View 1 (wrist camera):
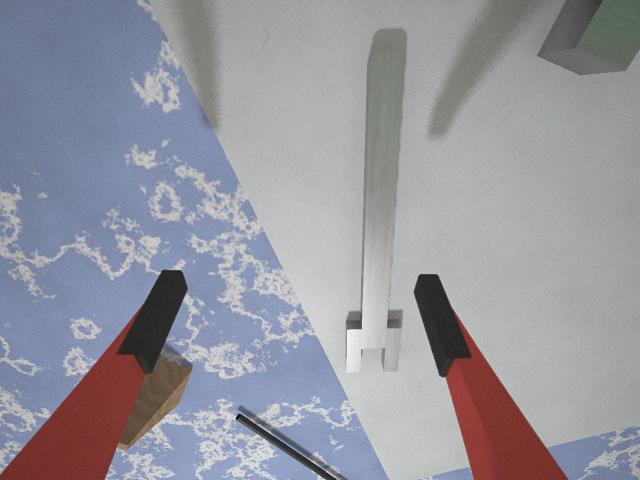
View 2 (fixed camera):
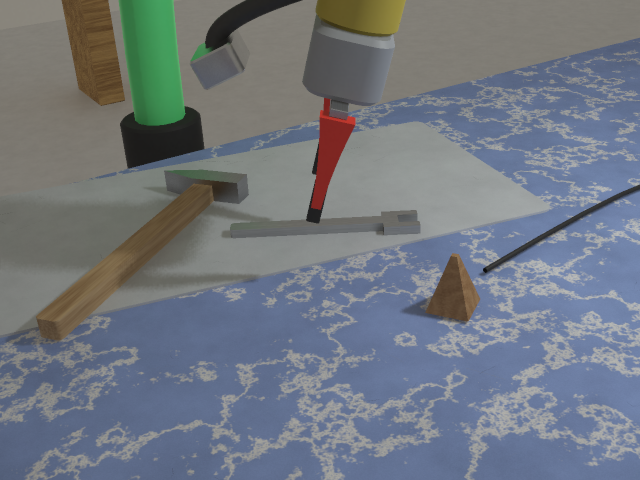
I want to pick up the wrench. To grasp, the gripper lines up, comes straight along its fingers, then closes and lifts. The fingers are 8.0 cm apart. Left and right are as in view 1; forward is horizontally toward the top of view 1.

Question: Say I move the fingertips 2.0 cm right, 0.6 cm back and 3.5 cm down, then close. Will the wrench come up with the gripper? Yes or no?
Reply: No

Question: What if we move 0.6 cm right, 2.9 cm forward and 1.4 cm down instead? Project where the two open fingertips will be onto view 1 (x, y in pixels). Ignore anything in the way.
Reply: (204, 188) and (431, 193)

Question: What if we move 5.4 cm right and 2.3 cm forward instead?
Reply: (344, 215) and (590, 220)

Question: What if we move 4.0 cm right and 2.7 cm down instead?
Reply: (303, 246) and (489, 249)

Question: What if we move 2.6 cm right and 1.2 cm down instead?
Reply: (265, 263) and (473, 267)

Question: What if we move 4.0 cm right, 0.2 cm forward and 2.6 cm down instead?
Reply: (304, 243) and (492, 246)

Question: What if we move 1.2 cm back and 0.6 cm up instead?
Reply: (185, 318) and (415, 321)
